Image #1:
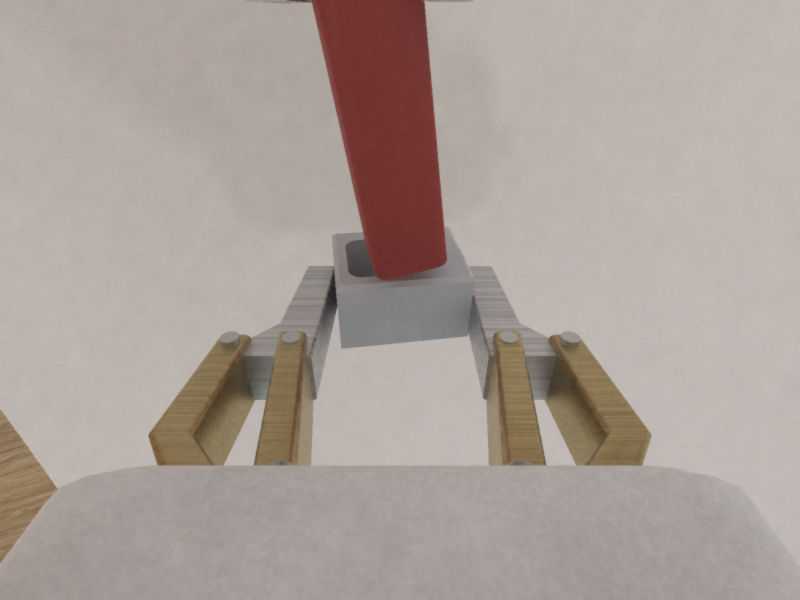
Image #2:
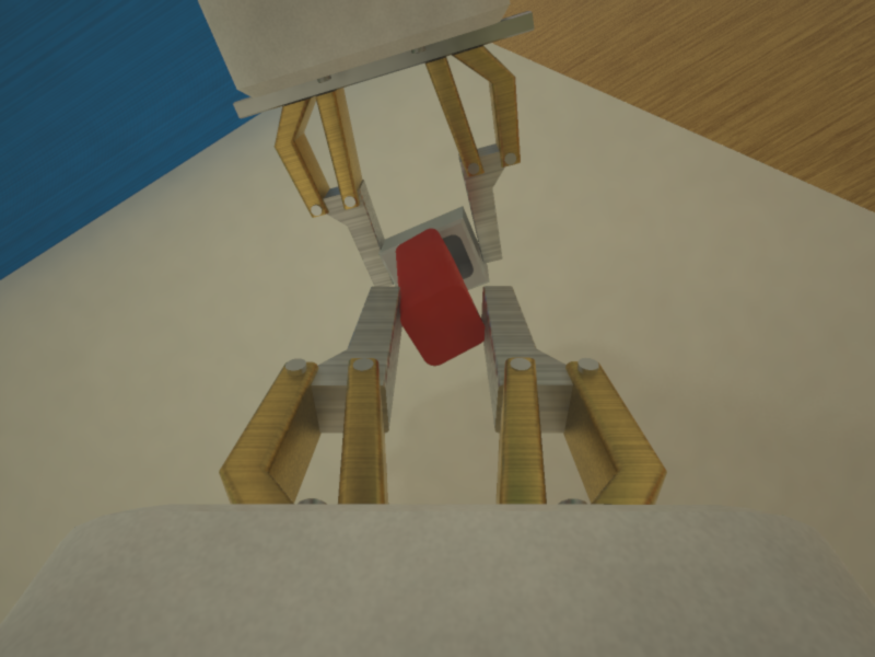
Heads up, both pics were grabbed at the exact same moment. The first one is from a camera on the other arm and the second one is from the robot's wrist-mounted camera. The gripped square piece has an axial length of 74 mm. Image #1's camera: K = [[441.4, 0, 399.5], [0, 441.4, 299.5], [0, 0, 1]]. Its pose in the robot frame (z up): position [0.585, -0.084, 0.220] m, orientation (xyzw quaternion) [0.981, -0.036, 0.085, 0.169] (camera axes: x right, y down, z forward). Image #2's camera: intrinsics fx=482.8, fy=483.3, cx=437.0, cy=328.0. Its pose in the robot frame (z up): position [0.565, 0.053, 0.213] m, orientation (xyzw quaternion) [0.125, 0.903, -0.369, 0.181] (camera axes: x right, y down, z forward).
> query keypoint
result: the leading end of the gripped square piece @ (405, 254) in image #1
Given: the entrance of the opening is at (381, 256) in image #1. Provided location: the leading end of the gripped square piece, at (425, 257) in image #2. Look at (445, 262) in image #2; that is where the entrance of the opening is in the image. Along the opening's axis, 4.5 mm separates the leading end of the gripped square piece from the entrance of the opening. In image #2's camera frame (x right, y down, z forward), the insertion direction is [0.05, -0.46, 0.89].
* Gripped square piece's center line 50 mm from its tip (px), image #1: (375, 62)
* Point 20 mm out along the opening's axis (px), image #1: (380, 194)
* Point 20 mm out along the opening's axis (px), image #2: (443, 279)
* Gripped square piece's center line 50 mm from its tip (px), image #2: (436, 297)
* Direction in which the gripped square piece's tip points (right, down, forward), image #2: [-0.10, -0.40, 0.91]
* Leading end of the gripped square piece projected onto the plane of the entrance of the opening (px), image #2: (425, 254)
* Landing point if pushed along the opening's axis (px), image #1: (405, 266)

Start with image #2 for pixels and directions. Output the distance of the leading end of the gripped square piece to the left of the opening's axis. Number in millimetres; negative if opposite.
9.0

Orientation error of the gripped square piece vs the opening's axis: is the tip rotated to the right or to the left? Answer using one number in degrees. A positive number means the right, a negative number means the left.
-8

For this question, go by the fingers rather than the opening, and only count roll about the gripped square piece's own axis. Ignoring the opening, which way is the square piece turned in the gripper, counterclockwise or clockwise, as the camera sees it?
It's turned counterclockwise in the gripper.

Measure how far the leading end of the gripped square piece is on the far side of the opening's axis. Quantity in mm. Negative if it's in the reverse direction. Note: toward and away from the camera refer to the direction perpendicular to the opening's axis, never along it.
-2.3

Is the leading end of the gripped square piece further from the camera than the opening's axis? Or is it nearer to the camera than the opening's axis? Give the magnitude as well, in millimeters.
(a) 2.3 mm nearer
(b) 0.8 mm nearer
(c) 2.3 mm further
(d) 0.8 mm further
a

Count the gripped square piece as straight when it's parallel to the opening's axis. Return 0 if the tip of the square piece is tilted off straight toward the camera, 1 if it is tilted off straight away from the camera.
1

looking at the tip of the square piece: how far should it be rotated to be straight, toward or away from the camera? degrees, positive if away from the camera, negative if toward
-5°

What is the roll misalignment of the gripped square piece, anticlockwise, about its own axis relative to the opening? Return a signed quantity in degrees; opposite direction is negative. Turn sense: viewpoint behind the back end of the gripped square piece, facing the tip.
4

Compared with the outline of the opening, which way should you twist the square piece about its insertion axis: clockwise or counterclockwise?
Twist it clockwise.

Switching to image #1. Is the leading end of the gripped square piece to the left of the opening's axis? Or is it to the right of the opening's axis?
Right

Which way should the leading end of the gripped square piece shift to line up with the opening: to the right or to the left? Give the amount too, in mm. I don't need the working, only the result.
Left, 7.3 mm
